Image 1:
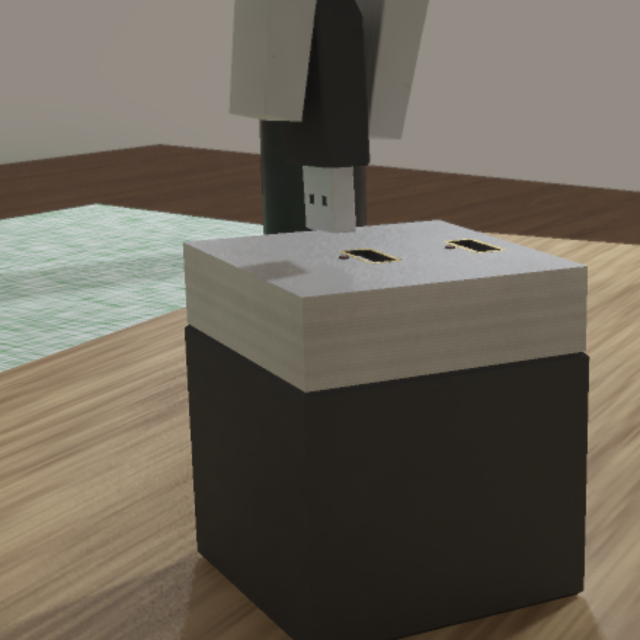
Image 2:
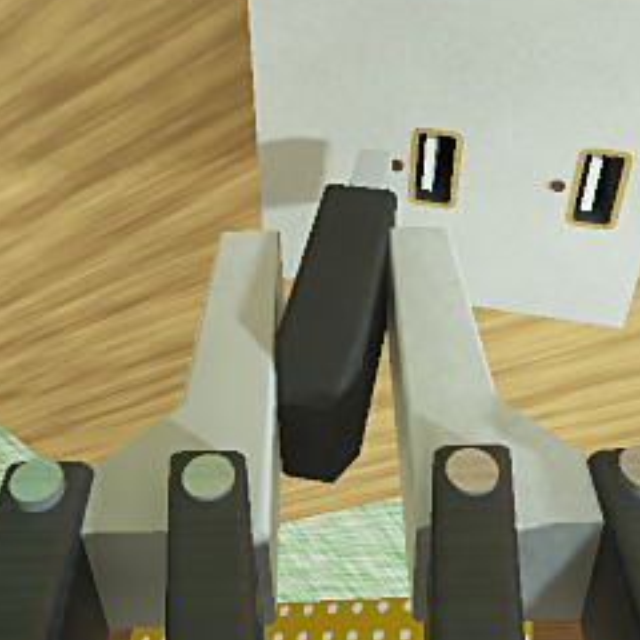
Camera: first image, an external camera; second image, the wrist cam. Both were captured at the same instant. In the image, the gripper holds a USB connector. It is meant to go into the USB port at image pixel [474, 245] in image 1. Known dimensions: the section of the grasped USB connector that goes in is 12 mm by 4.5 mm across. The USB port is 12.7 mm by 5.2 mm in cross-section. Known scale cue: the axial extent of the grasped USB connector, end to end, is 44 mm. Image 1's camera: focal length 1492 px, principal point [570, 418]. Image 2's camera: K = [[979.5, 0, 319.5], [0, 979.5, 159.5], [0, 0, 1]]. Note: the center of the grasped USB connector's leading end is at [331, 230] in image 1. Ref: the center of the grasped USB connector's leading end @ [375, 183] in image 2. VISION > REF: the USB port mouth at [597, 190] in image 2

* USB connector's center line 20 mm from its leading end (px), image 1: [324, 120]
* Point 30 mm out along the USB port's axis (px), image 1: [474, 90]
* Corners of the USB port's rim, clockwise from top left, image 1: [446, 241], [469, 239], [502, 250], [478, 252]
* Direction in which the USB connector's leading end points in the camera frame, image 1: [0.02, 0.97, 0.24]
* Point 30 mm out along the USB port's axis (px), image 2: [600, 362]
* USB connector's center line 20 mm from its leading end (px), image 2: [349, 283]
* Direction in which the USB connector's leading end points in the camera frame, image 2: [0.20, -0.59, 0.78]
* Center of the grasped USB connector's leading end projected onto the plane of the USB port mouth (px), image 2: [382, 158]
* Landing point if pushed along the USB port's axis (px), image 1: [331, 258]

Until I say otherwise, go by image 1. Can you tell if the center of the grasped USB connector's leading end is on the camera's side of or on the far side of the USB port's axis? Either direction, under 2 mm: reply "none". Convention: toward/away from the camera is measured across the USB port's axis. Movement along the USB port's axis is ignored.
Camera's side

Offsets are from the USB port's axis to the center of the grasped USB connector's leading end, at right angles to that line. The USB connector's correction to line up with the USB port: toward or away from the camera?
Away

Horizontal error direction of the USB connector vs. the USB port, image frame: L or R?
L

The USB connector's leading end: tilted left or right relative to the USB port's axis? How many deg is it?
2 degrees right

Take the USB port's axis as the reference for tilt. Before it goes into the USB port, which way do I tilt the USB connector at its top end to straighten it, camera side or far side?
Camera side
